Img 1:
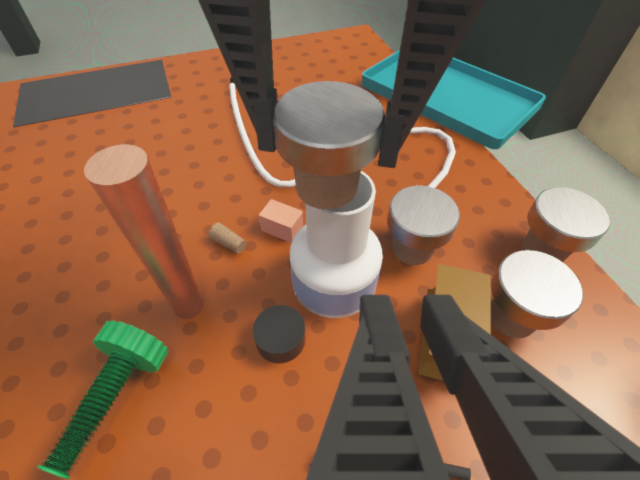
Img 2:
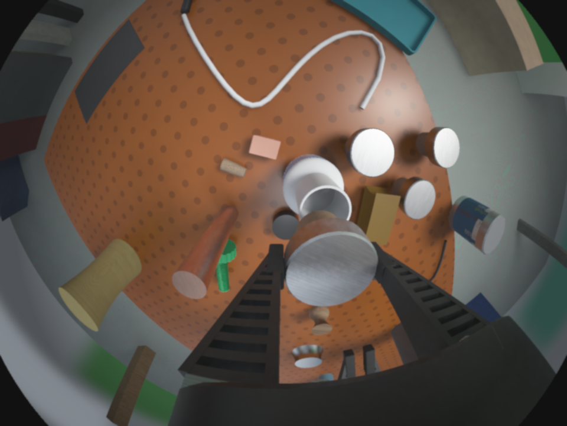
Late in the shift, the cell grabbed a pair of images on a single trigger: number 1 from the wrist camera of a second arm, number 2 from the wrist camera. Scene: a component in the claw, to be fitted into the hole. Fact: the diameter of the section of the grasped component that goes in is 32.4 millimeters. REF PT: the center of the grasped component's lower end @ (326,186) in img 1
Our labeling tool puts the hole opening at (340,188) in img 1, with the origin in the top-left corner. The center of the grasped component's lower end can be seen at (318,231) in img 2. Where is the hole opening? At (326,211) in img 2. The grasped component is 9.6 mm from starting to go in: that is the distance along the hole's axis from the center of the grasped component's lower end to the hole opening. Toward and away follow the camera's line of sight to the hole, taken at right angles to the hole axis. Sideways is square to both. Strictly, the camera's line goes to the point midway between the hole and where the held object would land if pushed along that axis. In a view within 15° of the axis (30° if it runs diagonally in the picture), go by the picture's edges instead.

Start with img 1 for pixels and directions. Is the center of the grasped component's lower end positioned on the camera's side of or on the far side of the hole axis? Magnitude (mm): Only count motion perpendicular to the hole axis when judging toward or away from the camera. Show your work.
Img 1: leading end at (326,186), hole at (340,188)
Img 2: leading end at (318,231), hole at (326,211)
Let g be the gap along the axis, d the offset away from img 1's camera, and s the offset to the right in img 1
s ≈ -7.0 mm
In img 1 it looks 0.3 mm out along the axis: 0.71 g + 0.7 d + 0.02 s = 0.3
In img 2 it looks 9.3 mm out along the axis: 0.43 g - 0.84 d + 0.34 s = 9.3
Solving: g = 9.5 mm, d = -9.0 mm
=> 9.0 mm to the camera's side
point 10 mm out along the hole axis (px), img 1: (341,174)
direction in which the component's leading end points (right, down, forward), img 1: [-0.01, 0.63, 0.78]
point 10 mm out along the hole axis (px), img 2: (329,218)
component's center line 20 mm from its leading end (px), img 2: (324,248)
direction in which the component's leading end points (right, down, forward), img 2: [0.00, -0.38, 0.92]
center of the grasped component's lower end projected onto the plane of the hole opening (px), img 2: (316,225)
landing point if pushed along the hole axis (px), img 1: (326,200)

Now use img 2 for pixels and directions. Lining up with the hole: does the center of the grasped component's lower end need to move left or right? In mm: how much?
9.4 mm right

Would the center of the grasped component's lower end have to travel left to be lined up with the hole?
no

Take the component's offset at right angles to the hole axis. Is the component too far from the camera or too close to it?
Too far from the camera, by 6.6 mm.
